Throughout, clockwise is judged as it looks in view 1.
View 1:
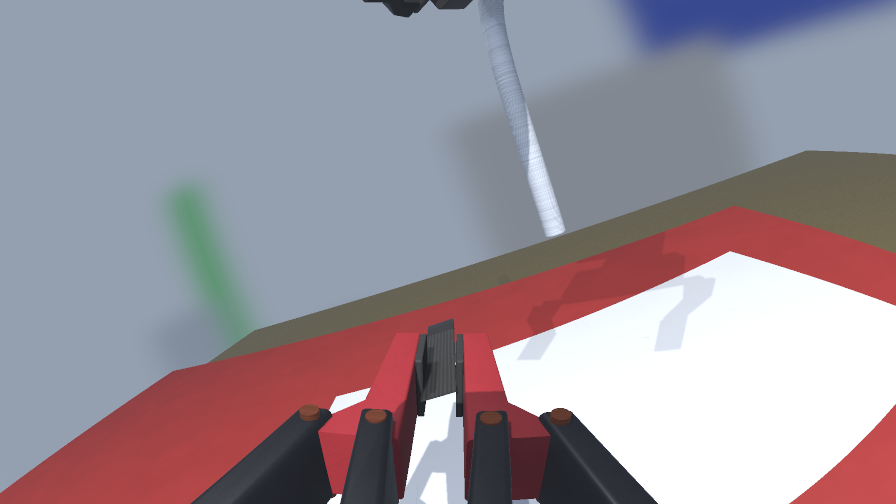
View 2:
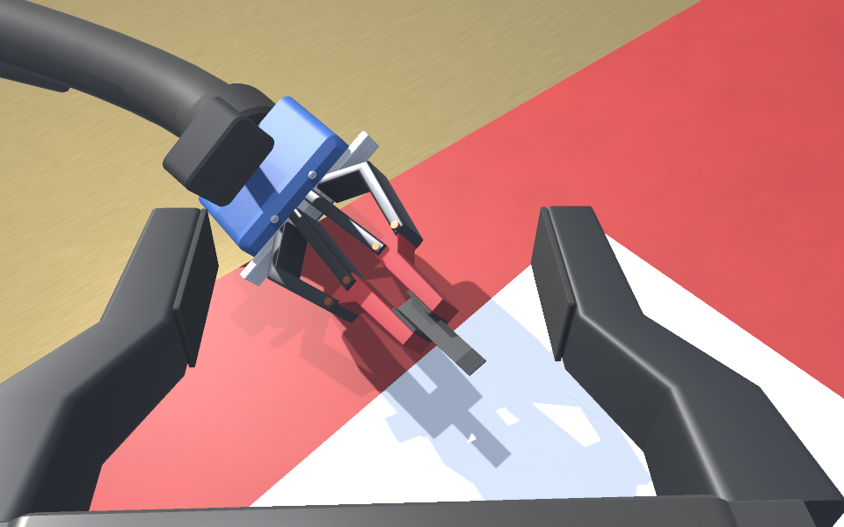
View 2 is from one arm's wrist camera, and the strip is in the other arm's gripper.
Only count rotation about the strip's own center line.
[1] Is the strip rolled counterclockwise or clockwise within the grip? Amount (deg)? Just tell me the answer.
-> Counterclockwise, 20°

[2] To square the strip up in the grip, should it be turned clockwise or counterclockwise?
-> Clockwise
